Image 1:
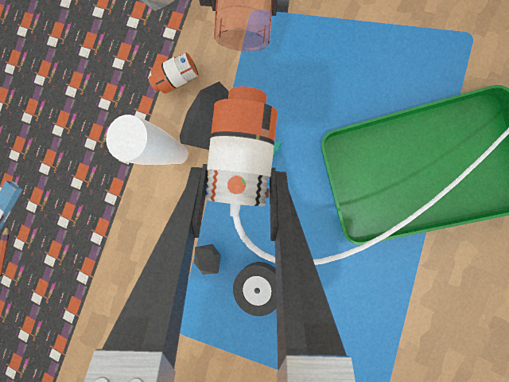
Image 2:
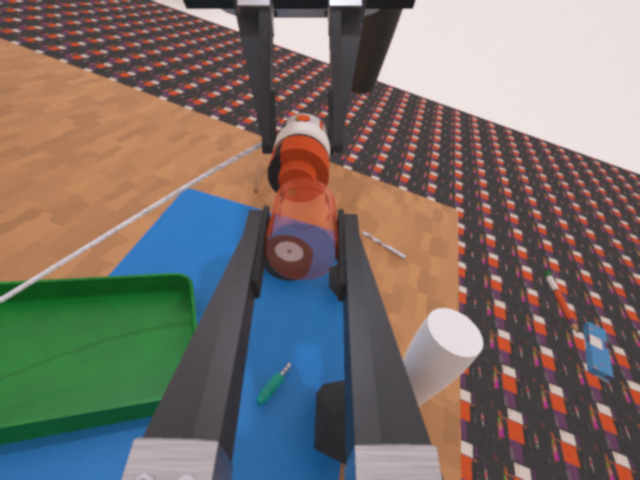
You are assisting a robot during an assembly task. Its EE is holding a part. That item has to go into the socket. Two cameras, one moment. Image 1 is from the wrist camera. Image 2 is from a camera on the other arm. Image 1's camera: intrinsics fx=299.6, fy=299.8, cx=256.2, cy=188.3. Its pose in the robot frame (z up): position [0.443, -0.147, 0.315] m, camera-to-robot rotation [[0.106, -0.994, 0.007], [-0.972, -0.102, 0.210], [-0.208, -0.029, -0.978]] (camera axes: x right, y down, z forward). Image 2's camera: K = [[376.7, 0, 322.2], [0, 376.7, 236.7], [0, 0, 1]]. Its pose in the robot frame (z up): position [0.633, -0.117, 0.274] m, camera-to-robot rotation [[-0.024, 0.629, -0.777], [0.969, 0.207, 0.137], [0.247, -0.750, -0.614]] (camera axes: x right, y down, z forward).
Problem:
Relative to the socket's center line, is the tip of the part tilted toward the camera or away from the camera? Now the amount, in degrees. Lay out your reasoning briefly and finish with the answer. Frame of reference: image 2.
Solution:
Tip at [296, 185]
50 mm back along its center line: [304, 137]
If it were straight, that would be at [301, 146]
The difference has a component of 9.6 px toward the camera
At about 1.75 px/mm, that's 9.6 / 1.75 = 5.5 mm
Its tail end leans asin(5.5 / 50) = 6° that way, so its tip points away from the camera
=> away, 6°
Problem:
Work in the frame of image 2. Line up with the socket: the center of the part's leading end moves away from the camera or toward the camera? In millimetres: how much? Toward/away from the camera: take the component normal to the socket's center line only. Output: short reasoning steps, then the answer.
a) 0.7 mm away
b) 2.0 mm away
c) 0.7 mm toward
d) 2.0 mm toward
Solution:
Image 2: tip at [296, 185], socket at [305, 205]
Image 1: tip at [248, 93], socket at [241, 41]
Let g be the gap along the axis, d the offset away from image 2's camera, and s the offset to the right in image 2
s ≈ -4.4 mm
In image 2 it looks 8.8 mm out along the axis: 0.48 g - 0.88 d - 0.03 s = 8.8
In image 1 it looks 20.8 mm out along the axis: 0.94 g + 0.35 d + 0.06 s = 20.8
Solving: g = 21.7 mm, d = 2.0 mm
=> d
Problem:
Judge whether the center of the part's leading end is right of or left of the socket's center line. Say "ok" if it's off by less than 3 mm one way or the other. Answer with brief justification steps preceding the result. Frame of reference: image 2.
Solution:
Tip at [296, 185], socket at [305, 205]
Gap along the axis ≈ 21.7 mm
Pushed straight in, it lands at [293, 208]
Its miss has a component of 11.0 px left
Scale that way ≈ 2.5 px/mm
Offset = 11.0 / 2.5 = 4.4 mm
=> left
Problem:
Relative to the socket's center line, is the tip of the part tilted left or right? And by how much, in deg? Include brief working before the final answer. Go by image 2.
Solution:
Tip at [296, 185]
50 mm back along its center line: [304, 137]
If it were straight, that would be at [301, 146]
The difference has a component of 1.5 px right
At about 1.8 px/mm, that's 1.5 / 1.8 = 0.8 mm
Its tail end leans asin(0.8 / 50) = 1° that way, so its tip points left
=> left, 1°
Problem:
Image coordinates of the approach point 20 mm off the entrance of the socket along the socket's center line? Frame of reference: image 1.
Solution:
[238, 87]
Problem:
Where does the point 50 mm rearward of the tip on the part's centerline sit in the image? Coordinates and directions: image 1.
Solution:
[235, 202]
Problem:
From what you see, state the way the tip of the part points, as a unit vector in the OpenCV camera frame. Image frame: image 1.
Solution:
[0.11, -0.99, 0.02]
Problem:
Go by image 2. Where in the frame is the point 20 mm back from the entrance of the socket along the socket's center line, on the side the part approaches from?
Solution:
[306, 183]
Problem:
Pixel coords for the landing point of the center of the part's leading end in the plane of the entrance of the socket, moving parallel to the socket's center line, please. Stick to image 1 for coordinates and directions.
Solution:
[252, 43]
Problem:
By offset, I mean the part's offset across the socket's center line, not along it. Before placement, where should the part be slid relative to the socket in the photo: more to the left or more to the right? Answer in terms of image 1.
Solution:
It should be slid more to the left.
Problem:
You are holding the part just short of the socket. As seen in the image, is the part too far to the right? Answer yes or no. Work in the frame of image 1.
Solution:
Yes
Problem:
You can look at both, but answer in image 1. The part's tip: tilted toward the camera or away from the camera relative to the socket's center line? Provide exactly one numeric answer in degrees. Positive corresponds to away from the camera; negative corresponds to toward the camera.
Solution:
6
